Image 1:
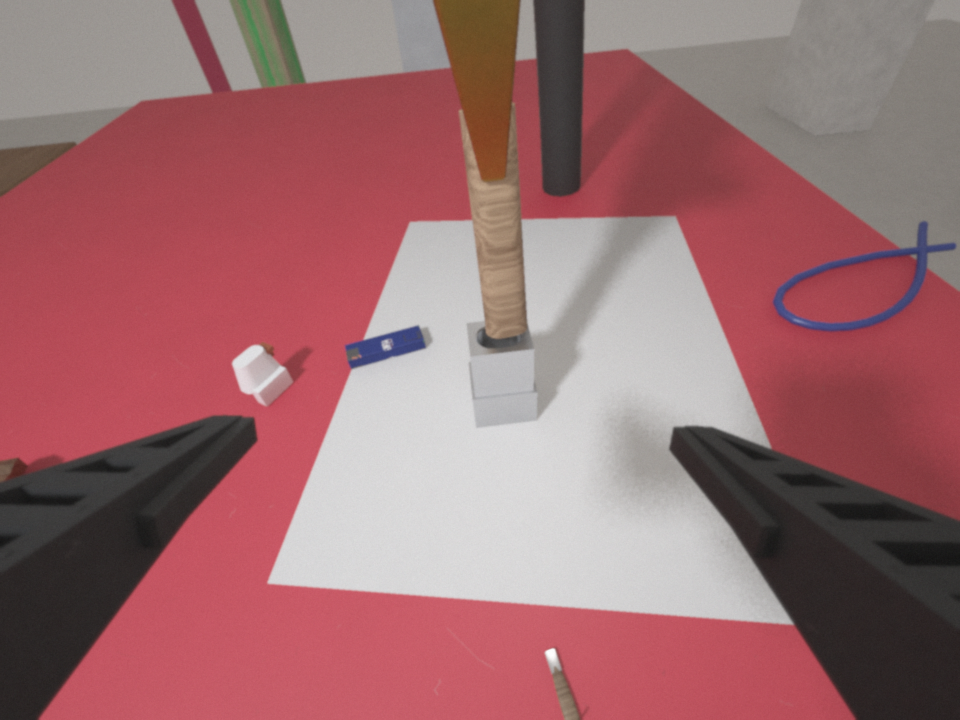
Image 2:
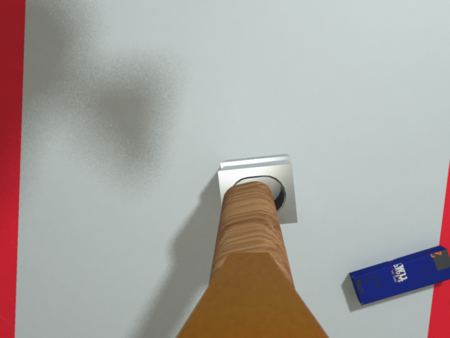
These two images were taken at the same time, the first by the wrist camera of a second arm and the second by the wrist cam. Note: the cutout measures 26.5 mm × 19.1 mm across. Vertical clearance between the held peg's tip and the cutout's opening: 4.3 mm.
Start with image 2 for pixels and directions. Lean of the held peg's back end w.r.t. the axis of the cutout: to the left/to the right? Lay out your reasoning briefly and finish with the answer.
Tip at (247, 199)
50 mm back along its center line: (249, 241)
If it were straight, that would be at (243, 221)
The difference has a component of 5.5 px to the right
At about 2.74 px/mm, that's 5.5 / 2.74 = 2.0 mm
Its back end leans asin(2.0 / 50) = 2° that way, so its tip points to the left
=> right
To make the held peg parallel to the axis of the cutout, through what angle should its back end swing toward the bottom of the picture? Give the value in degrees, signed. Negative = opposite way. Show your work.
Tip at (247, 199)
50 mm back along its center line: (249, 241)
If it were straight, that would be at (243, 221)
The difference has a component of 20.4 px toward the bottom of the picture
At about 2.7 px/mm, that's 20.4 / 2.7 = 7.6 mm
Its back end leans asin(7.6 / 50) = 9° that way, so its tip points toward the top of the picture
=> -9
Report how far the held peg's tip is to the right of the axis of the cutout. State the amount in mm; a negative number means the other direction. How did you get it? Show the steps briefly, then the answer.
Tip at (247, 199), cutout at (257, 196)
Gap along the axis ≈ 4.3 mm
Pushed straight in, it lands at (248, 198)
Its miss has a component of 9.4 px to the left
Scale that way ≈ 2.01 px/mm
Offset = 9.4 / 2.01 = 4.7 mm
=> -4.7
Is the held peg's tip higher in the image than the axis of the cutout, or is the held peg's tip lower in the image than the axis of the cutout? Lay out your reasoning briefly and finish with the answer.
Tip at (247, 199), cutout at (257, 196)
Gap along the axis ≈ 4.3 mm
Pushed straight in, it lands at (248, 198)
Its miss has a component of 1.8 px toward the bottom of the picture
Scale that way ≈ 1.99 px/mm
Offset = 1.8 / 1.99 = 0.9 mm
=> lower
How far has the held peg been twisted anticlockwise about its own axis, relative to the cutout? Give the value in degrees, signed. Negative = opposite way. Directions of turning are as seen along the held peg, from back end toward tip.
7
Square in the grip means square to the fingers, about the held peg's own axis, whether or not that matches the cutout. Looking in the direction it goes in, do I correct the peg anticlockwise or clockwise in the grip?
clockwise
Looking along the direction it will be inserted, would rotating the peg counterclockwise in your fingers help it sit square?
No
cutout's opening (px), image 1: (499, 335)
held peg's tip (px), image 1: (506, 328)
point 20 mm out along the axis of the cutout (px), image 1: (497, 309)
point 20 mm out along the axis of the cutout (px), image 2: (257, 203)
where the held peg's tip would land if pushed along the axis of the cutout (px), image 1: (506, 334)
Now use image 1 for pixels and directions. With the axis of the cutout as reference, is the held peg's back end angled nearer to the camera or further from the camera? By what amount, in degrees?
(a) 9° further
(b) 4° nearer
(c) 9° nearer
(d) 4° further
a
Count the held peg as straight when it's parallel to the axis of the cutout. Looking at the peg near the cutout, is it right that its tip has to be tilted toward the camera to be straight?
No
